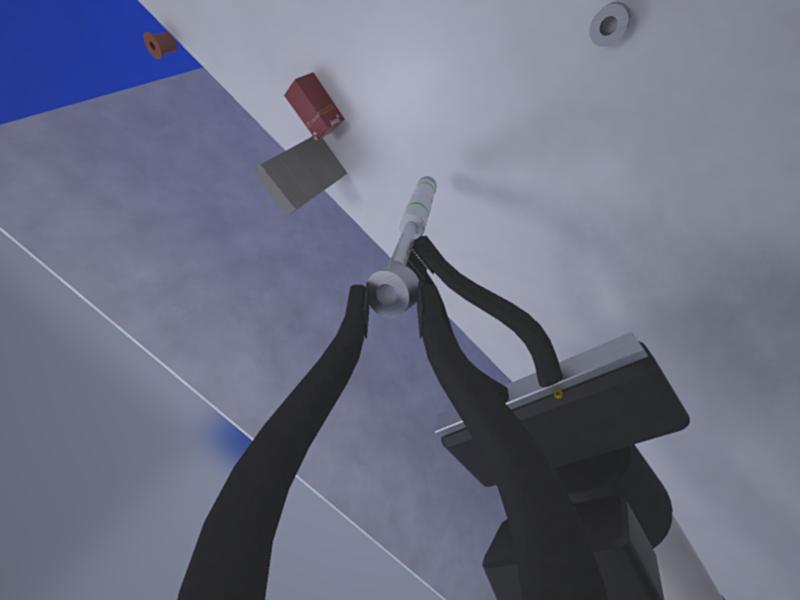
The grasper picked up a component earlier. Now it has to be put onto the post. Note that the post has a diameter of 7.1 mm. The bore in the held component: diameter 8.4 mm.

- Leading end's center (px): (399, 286)
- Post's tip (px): (395, 268)
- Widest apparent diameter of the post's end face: 17 px
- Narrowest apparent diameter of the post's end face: 15 px
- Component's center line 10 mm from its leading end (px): (387, 294)
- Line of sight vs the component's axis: 31 degrees
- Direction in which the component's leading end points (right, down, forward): [0.44, -0.30, 0.84]
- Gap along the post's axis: 13.5 mm
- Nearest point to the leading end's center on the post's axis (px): (390, 283)
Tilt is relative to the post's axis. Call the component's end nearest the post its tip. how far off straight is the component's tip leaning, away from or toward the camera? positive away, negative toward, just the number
+5°
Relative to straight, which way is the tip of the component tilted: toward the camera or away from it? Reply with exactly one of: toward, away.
away
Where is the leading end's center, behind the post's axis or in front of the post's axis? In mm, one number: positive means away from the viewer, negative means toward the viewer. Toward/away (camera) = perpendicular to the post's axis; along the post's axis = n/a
0.1
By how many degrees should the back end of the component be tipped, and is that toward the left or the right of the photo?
20°, toward the right.
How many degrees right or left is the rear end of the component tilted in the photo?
20° left.
